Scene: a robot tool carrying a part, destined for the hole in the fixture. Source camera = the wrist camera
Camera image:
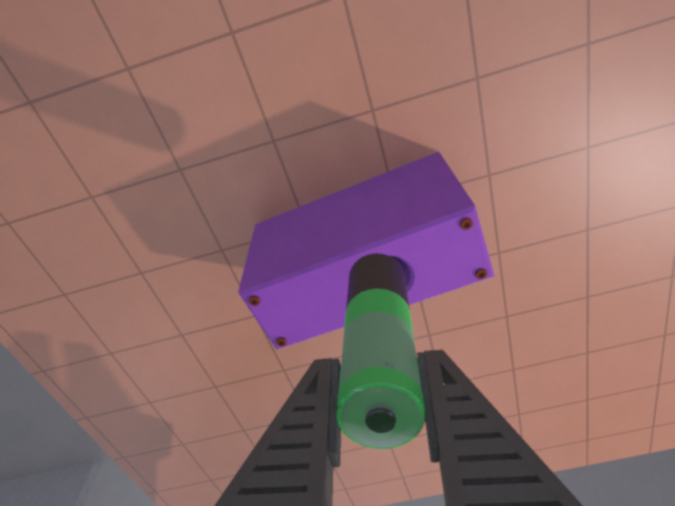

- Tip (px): (376, 277)
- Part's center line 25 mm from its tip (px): (377, 314)
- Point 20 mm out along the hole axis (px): (391, 308)
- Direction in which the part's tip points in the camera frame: [0.07, -0.43, 0.90]
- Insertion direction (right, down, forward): [-0.03, -0.53, 0.85]
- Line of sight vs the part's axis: 28°
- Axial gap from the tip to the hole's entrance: 18.4 mm
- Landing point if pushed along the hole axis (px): (371, 252)
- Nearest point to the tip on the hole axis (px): (391, 306)
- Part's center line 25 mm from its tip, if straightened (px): (384, 321)
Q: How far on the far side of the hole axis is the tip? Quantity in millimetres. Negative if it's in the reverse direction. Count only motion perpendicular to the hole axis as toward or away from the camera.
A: -14.9
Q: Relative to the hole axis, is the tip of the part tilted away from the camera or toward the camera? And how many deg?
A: Away, 8°
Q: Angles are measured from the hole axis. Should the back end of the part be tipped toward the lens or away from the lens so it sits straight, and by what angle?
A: Away from the lens, 8°
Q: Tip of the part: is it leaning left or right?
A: Right.
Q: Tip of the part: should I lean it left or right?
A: Left.
